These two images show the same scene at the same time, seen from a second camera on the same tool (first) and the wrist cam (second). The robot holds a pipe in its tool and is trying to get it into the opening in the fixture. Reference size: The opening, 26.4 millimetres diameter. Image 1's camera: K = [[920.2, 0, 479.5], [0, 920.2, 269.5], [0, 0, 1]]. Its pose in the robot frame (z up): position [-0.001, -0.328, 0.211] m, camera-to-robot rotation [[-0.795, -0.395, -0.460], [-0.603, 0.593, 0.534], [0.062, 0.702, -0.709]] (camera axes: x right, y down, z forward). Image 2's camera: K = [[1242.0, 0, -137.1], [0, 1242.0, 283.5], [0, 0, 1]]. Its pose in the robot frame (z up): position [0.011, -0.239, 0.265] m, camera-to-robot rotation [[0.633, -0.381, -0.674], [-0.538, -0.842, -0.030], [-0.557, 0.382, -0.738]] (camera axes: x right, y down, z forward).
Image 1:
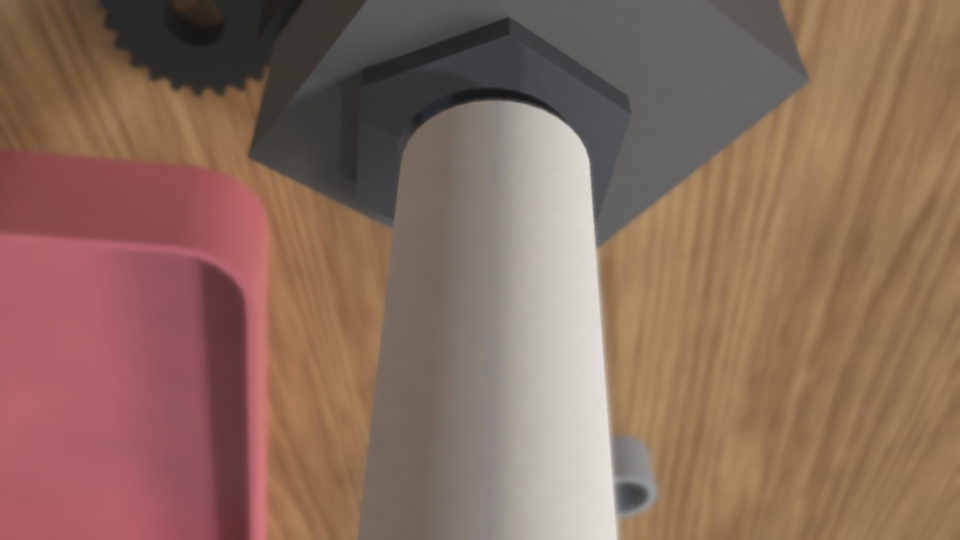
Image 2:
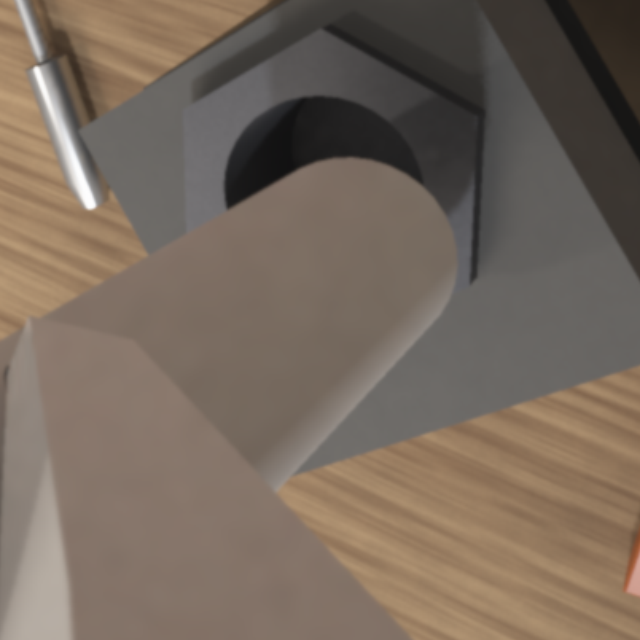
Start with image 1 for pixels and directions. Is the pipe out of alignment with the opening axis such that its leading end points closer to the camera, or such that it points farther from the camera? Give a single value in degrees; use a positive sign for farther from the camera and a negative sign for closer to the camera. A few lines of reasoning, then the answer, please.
Leading end at [495, 174]
30 mm back along its center line: [490, 365]
If it were straight, that would be at [499, 362]
The difference has a component of 2.6 px farther from the camera
At about 5.3 px/mm, that's 2.6 / 5.3 = 0.5 mm
Its back end leans asin(0.5 / 30) = 1° that way, so its leading end points closer to the camera
Final answer: -1
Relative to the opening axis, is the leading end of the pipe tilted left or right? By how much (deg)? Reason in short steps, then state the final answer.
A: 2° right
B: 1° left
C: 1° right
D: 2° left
Leading end at [495, 174]
30 mm back along its center line: [490, 365]
If it were straight, that would be at [499, 362]
The difference has a component of 8.5 px left
At about 9.15 px/mm, that's 8.5 / 9.15 = 0.9 mm
Its back end leans asin(0.9 / 30) = 2° that way, so its leading end points right
Final answer: A
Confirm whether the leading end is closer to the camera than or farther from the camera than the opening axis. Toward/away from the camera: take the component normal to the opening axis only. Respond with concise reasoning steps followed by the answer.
Image 1: leading end at [495, 174], opening at [487, 159]
Image 2: leading end at [349, 256], opening at [319, 193]
Let g be the gap along the axis, d the offset away from image 1's camera, and s the offset to the right in image 1
s ≈ 1.0 mm
In image 1 it looks 1.9 mm out along the axis: 0.67 g + 0.74 d = 1.9
In image 2 it looks 8.3 mm across the axis (down is positive): -0.88 d + 0.48 s = 8.3
Solving: g = 12.7 mm, d = -8.9 mm
Final answer: closer
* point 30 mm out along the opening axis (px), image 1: [489, 321]
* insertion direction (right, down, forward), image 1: [-0.01, -0.75, 0.66]
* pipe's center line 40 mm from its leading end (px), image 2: [220, 358]
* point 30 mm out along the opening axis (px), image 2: [232, 258]
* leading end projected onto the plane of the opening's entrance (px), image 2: [380, 228]
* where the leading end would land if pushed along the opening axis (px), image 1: [493, 112]
